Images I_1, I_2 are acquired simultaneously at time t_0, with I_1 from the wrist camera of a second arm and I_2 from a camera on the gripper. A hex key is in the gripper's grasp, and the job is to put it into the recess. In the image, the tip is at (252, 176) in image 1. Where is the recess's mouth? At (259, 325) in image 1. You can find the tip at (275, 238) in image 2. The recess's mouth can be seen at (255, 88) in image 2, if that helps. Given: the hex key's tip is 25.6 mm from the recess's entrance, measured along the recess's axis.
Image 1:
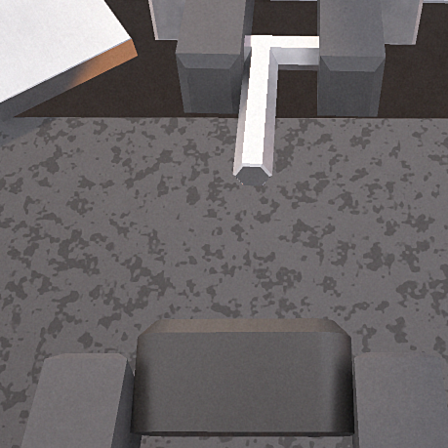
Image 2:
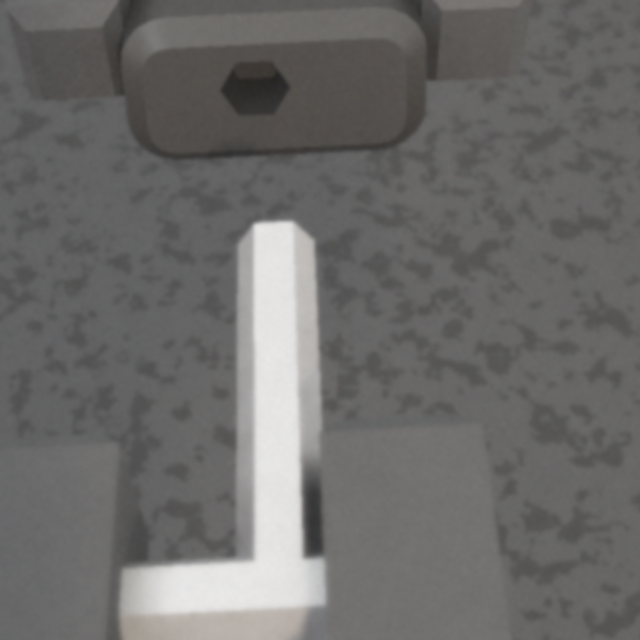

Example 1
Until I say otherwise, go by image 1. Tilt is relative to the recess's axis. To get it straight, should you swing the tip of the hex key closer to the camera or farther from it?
farther

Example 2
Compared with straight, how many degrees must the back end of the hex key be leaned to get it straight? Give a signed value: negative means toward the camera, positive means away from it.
-17°

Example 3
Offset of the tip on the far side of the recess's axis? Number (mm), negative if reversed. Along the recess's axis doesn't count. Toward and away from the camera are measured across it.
1.1

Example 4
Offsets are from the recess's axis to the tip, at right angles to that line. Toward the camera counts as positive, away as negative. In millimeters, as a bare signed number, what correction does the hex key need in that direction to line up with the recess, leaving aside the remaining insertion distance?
1.1

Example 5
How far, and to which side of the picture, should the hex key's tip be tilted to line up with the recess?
2° to the right

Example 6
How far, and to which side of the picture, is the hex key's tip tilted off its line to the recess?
2° to the left

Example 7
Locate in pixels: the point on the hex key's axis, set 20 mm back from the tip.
(258, 95)

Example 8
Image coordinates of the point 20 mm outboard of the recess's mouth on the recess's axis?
(261, 205)

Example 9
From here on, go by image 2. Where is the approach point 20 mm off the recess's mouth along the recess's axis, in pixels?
(256, 195)

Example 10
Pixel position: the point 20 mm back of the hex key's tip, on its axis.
(279, 444)

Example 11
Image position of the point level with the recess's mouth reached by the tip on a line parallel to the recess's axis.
(271, 95)

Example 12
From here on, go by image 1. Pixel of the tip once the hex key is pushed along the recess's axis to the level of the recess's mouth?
(249, 326)

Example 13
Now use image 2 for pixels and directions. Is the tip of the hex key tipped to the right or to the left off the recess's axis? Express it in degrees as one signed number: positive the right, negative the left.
1
